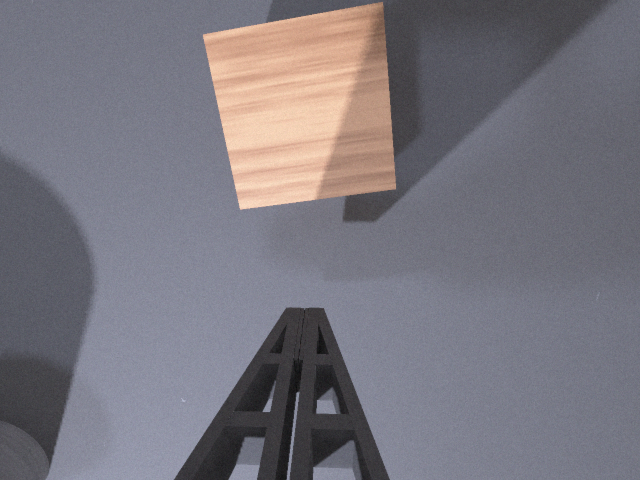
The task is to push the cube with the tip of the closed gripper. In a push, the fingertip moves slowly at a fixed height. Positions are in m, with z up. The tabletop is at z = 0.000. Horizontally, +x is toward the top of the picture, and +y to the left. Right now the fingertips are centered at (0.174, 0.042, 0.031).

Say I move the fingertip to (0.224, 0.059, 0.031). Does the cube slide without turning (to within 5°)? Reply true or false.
false

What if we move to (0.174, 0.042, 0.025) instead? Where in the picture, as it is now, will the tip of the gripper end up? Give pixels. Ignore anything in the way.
(307, 315)

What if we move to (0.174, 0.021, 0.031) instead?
(367, 326)

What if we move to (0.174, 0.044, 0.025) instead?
(302, 315)

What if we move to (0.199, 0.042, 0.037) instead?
(303, 260)
